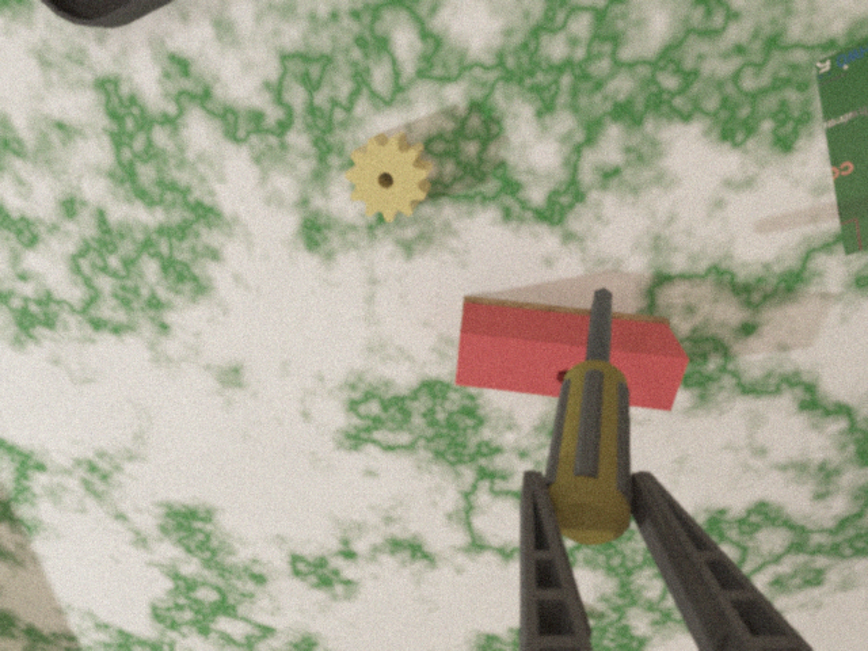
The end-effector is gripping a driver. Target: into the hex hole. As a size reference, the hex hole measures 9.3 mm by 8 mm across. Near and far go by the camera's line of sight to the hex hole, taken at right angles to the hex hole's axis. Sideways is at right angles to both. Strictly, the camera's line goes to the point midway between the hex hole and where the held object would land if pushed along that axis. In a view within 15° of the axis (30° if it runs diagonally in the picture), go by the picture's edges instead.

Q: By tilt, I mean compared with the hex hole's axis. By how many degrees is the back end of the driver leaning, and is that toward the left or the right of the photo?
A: 11°, toward the left.

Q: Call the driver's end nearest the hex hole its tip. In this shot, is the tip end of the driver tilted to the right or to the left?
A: It's tilted to the right.

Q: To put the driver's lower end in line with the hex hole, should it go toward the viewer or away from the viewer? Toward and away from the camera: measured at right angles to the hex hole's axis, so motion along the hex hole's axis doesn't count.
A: Away

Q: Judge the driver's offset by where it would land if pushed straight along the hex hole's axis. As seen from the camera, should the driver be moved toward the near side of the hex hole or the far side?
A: far

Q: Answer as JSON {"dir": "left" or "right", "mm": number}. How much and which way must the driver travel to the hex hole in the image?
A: {"dir": "left", "mm": 25.0}
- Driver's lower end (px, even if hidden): [602, 295]
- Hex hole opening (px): [565, 377]
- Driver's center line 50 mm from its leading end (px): [597, 356]
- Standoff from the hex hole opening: 0.8 mm
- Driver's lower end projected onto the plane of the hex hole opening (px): [602, 295]
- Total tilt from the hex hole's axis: 11°
